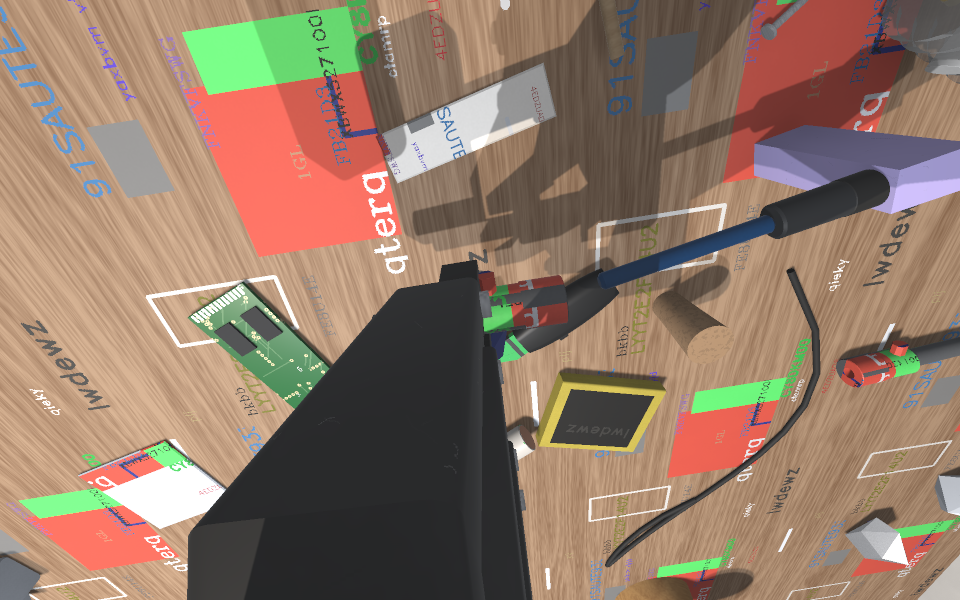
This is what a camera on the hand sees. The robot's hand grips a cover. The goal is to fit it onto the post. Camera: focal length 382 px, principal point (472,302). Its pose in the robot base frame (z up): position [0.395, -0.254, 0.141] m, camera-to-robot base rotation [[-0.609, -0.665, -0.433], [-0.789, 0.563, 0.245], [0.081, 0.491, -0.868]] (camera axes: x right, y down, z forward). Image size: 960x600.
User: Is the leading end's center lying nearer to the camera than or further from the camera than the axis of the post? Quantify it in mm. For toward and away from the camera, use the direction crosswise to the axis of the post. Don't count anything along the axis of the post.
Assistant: 1 mm further
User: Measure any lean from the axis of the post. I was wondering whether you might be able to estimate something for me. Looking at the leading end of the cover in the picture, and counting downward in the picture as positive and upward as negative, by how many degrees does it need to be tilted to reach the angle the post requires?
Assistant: -10.6°
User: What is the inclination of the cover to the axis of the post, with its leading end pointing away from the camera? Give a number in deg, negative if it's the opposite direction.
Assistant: +2.0
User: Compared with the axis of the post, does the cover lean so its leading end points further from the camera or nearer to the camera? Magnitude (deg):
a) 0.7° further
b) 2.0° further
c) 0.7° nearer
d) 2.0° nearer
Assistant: b
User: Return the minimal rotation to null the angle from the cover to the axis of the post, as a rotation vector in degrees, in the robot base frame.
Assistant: [4, -1, 10]
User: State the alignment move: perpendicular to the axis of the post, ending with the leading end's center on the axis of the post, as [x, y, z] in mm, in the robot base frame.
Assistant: [1.2, -0.4, 0.0]
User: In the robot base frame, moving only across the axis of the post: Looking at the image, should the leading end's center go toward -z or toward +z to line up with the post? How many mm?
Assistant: 0 mm
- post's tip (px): (599,282)
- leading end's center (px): (563,299)
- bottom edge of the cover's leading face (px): (567,323)
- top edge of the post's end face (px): (597,277)
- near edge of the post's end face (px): (600,282)
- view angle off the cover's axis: 81.2°
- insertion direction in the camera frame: [0.94, -0.33, -0.10]
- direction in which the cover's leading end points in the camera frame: [0.99, -0.15, -0.08]
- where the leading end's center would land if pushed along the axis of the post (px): (600,286)
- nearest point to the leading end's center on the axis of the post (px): (562,295)
